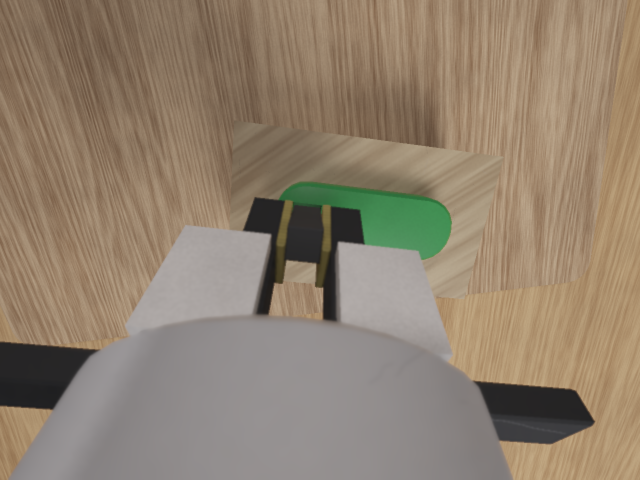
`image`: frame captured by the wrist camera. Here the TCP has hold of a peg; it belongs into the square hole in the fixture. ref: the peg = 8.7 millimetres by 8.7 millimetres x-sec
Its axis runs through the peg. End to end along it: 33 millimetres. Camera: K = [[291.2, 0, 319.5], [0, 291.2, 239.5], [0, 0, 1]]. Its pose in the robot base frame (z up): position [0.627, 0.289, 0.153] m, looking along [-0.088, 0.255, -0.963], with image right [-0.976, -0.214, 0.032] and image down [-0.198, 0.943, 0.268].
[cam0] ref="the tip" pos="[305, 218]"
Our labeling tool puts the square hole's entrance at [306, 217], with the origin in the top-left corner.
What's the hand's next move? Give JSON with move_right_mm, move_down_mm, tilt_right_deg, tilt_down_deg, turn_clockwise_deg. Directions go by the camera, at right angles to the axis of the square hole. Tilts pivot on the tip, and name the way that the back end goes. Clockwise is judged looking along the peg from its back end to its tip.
{"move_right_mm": 0.0, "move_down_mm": -0.1, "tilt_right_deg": 0, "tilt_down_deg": 0, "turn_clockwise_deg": 0}
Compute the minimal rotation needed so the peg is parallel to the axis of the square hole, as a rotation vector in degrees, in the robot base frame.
[0, 0, 0]
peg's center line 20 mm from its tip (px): [304, 232]
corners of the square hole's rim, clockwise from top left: [293, 202], [321, 205], [318, 233], [290, 229]
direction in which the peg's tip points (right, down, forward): [-0.03, -0.27, 0.96]
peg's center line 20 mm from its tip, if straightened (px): [304, 232]
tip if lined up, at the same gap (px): [305, 218]
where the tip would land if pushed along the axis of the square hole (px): [305, 217]
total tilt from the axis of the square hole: 0°
